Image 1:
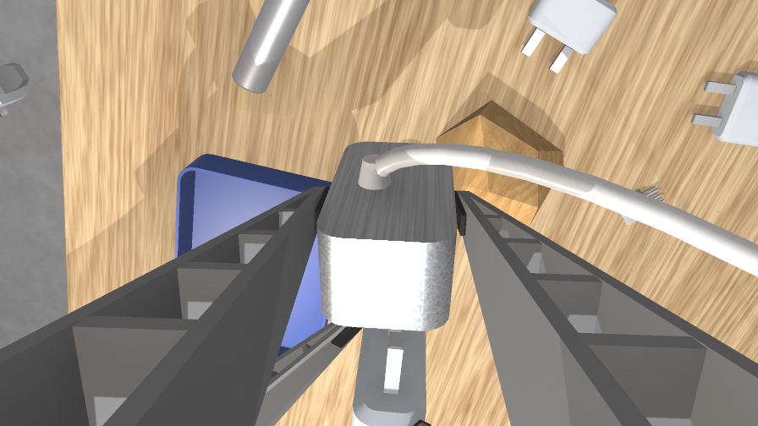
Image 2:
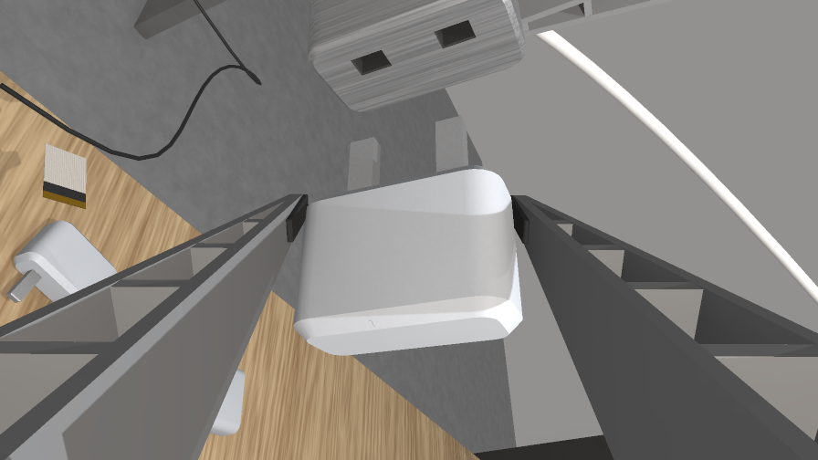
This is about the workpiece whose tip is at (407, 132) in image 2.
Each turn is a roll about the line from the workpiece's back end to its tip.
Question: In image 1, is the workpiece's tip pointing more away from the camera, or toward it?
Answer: toward
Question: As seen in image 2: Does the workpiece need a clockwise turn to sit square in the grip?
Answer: yes
